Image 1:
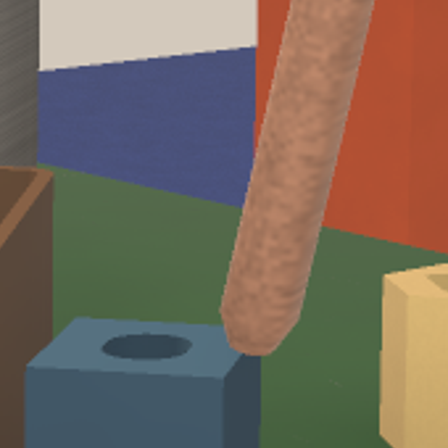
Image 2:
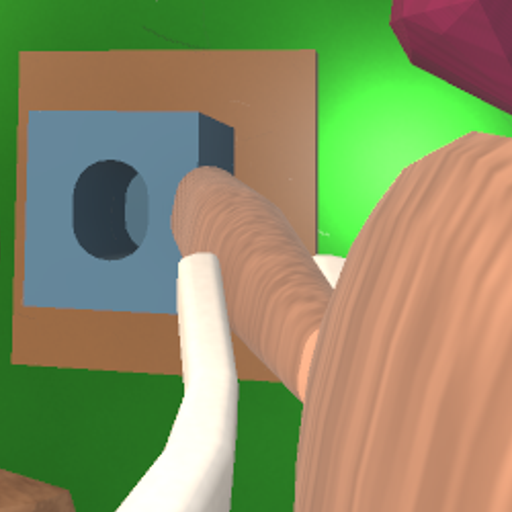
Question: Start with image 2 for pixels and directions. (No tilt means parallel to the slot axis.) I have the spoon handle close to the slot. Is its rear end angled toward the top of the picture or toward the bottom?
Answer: Bottom

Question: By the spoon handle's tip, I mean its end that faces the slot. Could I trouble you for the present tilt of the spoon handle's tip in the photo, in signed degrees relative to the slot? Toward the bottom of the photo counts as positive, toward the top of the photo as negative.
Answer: -5°

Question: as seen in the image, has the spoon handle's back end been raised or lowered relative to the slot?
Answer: it's been lowered.

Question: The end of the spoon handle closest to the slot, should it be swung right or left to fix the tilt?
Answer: It should be swung right.

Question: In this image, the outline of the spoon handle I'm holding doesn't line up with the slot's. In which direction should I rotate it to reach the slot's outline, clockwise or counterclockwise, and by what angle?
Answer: Counterclockwise, 11°.

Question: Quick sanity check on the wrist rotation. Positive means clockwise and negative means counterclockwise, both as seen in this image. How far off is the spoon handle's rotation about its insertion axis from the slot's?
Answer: 11°

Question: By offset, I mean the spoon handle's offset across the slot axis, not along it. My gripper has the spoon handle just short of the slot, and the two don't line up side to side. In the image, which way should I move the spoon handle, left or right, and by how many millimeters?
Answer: Left, 12.8 mm

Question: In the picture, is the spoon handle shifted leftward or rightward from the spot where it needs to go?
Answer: It's shifted rightward.

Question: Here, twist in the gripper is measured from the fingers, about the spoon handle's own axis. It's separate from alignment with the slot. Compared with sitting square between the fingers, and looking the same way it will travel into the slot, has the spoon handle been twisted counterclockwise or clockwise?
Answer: clockwise
